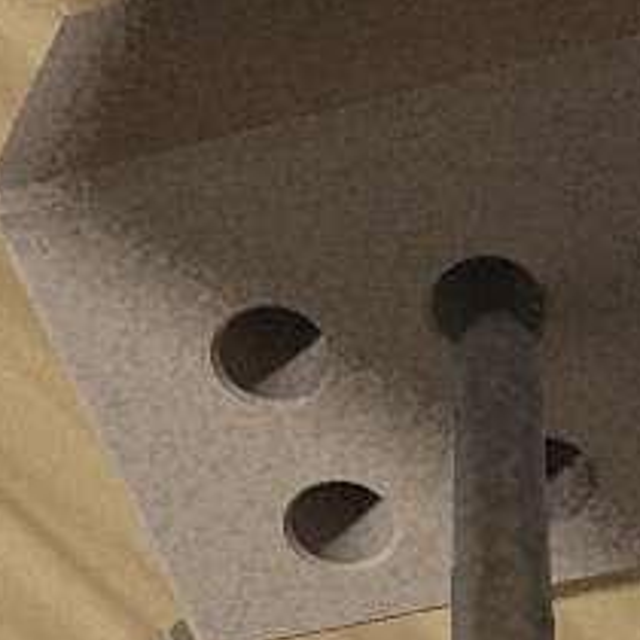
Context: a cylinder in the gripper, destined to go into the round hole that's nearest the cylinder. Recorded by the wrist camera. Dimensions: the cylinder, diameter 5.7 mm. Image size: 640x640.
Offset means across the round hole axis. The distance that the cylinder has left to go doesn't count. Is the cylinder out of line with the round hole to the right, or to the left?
right
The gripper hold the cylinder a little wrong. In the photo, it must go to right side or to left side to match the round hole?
Left side
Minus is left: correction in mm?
-0.6 mm
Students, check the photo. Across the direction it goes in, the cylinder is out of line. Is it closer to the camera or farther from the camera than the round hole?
Farther
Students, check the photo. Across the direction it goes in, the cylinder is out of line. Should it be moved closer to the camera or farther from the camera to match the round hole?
Closer
